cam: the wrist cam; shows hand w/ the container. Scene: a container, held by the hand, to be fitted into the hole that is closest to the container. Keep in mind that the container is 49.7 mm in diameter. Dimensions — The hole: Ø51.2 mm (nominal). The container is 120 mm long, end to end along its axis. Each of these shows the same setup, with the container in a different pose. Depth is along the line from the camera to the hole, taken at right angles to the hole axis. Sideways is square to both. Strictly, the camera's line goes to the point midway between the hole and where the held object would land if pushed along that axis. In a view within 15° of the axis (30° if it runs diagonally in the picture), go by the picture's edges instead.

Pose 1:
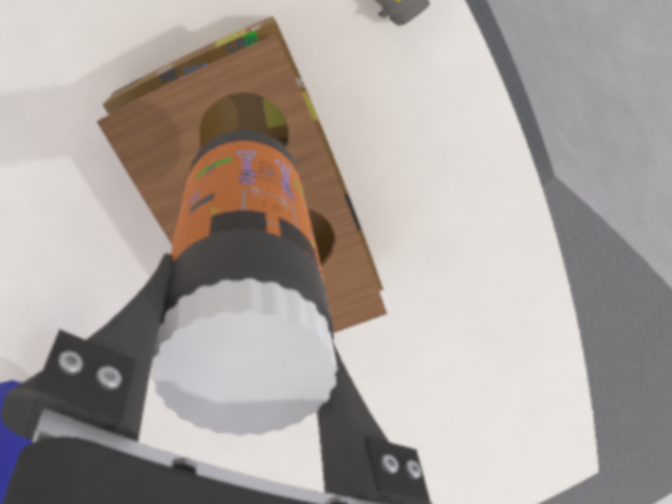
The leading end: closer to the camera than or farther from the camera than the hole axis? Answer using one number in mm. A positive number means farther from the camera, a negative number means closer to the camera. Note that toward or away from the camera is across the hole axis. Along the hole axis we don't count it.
0.0
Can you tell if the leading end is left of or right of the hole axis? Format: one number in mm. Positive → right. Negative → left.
0.0
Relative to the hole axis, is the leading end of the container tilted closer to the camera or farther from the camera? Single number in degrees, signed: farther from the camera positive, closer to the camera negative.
0
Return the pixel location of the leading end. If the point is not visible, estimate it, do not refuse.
(243, 180)
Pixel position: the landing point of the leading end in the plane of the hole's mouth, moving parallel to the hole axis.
(243, 136)

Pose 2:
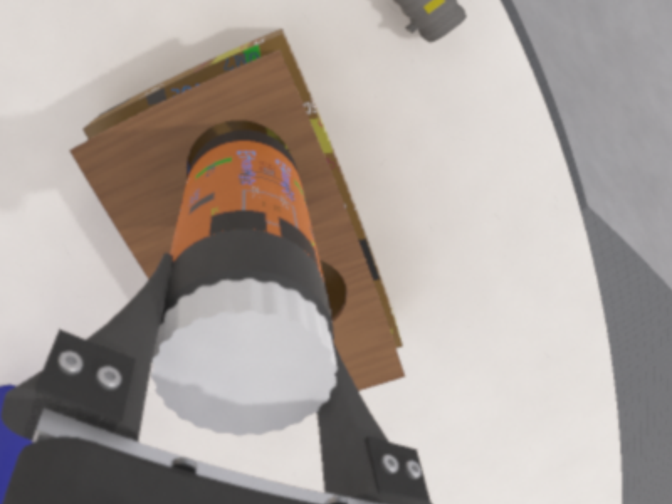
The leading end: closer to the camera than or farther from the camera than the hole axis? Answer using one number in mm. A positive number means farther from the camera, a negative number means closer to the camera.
0.0
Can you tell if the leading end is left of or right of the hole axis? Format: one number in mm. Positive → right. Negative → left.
2.5
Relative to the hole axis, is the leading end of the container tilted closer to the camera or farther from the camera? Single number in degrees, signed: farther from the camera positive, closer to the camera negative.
-1
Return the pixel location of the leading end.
(243, 180)
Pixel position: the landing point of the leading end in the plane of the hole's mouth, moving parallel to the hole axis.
(244, 173)

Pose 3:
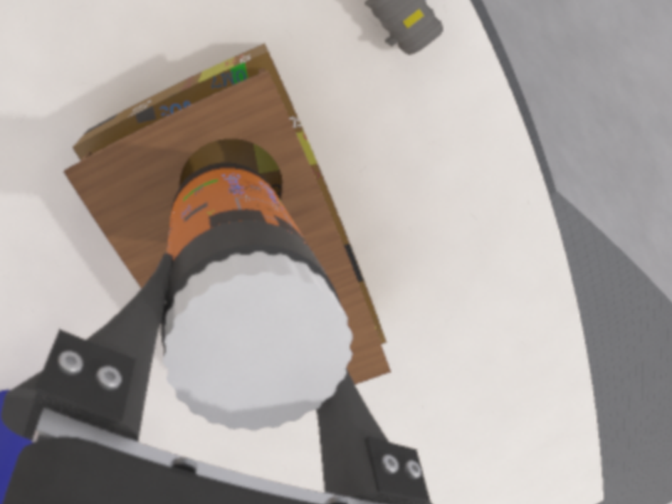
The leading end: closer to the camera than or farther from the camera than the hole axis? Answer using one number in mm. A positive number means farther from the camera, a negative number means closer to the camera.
6.2
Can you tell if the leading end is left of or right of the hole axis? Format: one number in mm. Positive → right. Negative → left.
-2.5
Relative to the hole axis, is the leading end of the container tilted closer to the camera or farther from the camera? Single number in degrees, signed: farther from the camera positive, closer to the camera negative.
10
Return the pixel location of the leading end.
(224, 213)
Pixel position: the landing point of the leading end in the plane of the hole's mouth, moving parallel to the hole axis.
(225, 199)

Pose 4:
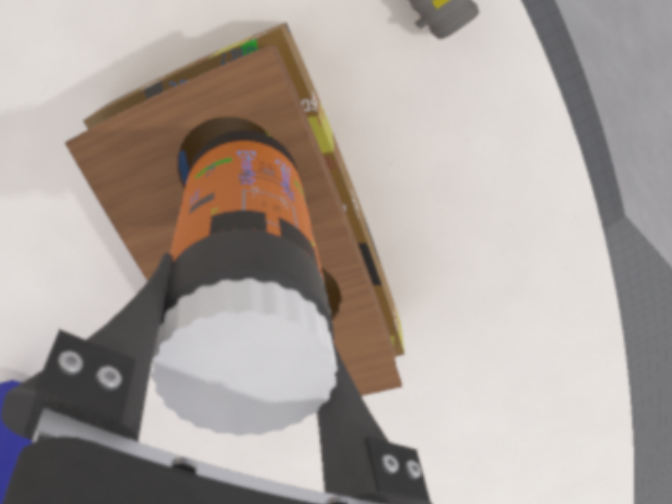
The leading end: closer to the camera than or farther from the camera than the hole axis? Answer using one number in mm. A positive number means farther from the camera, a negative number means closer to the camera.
0.5
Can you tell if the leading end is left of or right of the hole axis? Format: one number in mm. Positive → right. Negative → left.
7.6
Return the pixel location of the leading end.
(243, 180)
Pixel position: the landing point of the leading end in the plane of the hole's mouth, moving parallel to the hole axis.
(245, 176)

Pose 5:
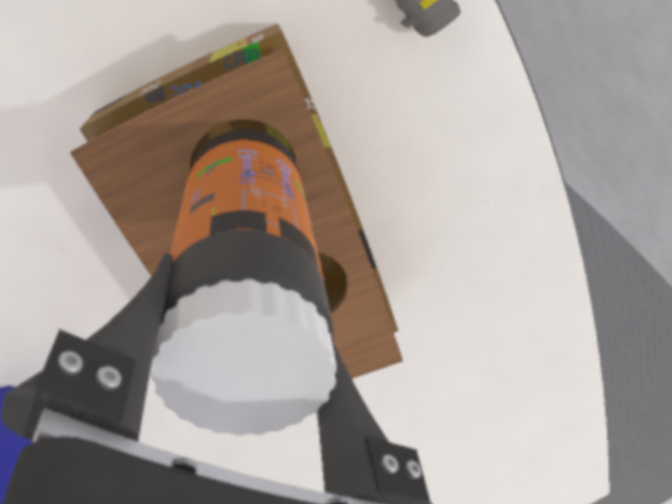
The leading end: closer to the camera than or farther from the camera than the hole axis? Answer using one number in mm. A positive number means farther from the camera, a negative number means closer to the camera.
-0.3
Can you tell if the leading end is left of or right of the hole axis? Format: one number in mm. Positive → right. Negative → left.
0.4
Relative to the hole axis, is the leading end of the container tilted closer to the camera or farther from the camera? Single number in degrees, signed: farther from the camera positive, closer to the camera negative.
0
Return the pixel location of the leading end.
(244, 179)
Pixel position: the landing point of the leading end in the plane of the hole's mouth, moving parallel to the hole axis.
(244, 169)

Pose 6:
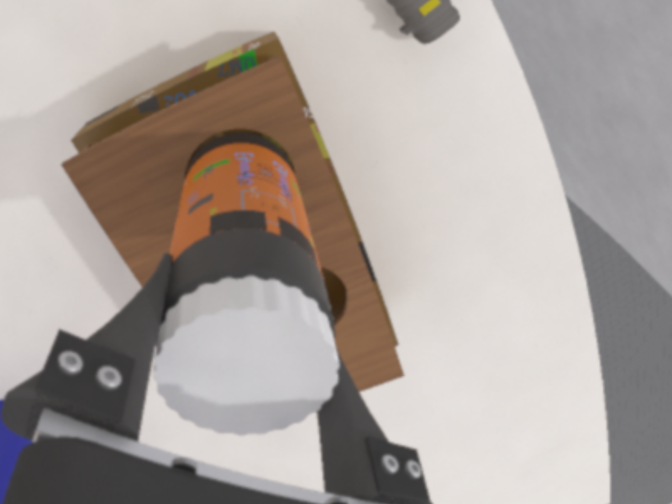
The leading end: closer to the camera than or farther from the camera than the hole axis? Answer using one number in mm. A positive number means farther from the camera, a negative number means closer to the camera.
-0.2
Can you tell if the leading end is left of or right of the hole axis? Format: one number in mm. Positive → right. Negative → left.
0.2
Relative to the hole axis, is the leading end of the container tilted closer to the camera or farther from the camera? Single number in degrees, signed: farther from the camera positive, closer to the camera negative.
0
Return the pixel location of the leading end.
(240, 182)
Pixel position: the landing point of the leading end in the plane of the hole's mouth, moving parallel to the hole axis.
(240, 181)
